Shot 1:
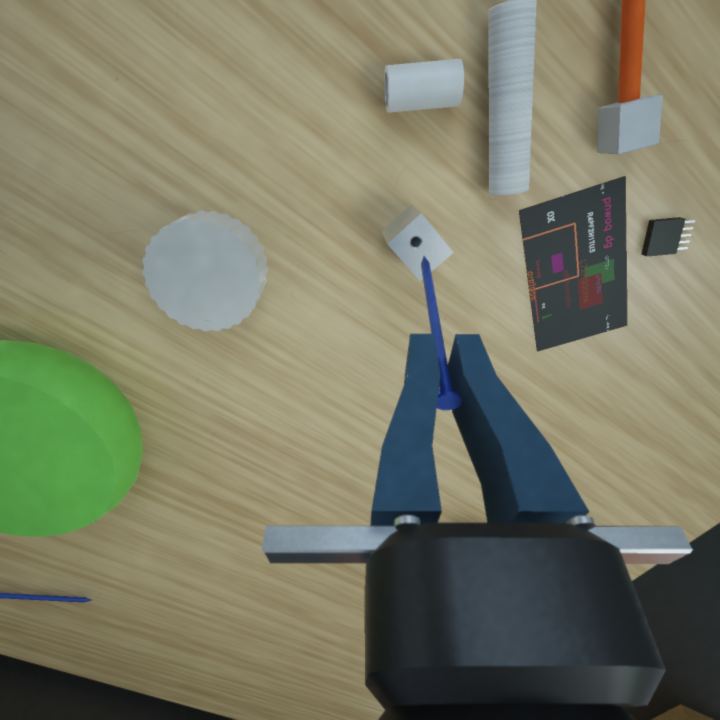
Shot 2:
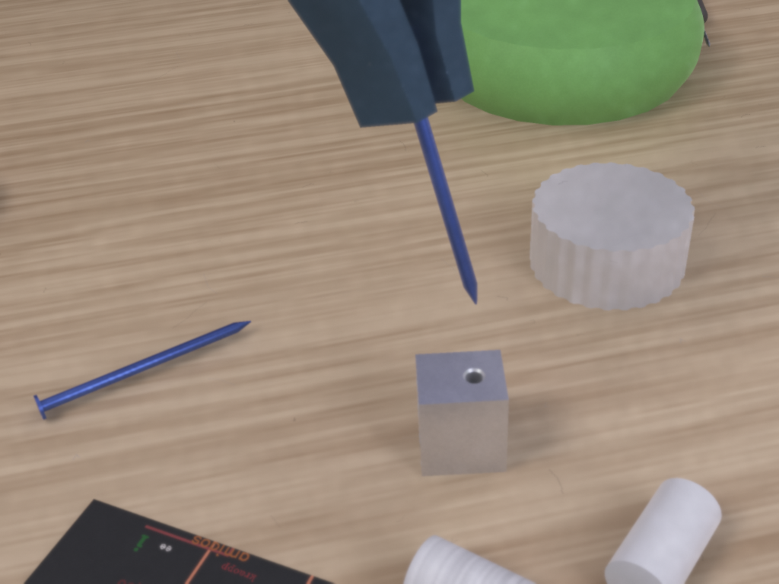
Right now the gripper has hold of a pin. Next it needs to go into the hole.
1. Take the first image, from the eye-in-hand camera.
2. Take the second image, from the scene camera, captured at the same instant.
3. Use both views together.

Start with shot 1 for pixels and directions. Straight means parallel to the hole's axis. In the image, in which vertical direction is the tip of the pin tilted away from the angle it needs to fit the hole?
Up
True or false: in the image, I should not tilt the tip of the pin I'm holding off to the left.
False
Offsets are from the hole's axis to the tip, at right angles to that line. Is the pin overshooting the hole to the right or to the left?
left
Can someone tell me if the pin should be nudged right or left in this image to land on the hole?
It should be nudged right.
